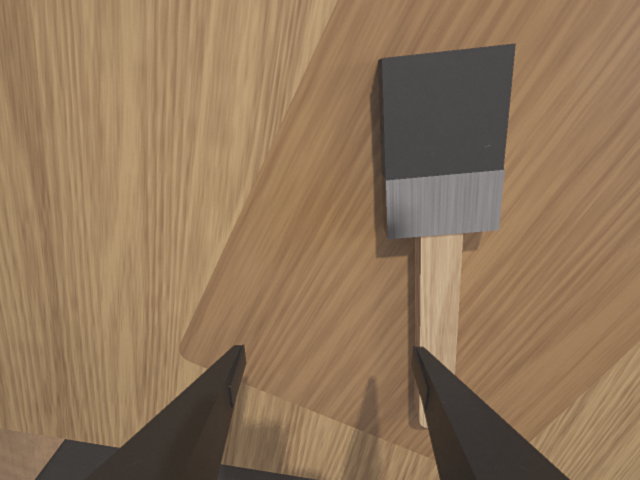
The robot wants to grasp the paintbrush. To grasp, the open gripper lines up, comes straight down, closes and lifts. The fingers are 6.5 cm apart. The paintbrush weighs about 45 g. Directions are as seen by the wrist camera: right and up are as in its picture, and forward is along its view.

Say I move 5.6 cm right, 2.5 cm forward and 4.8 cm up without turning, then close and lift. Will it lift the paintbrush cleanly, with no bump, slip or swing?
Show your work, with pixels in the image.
Open fingertips: (377, 232) and (520, 232)
Their height above the table: 0.3 cm
Way in: clear.
The fingers overlap it by 1.0 cm from their tips.
Width at the pads: 4.7 cm
Once gripped, the pads press on it head-on.
Weight: about 45 g
Center of mass: (438, 234), 0.3 cm horizontally from the middle of where it's gripped
The pads can hold that.
Answer: Yes.
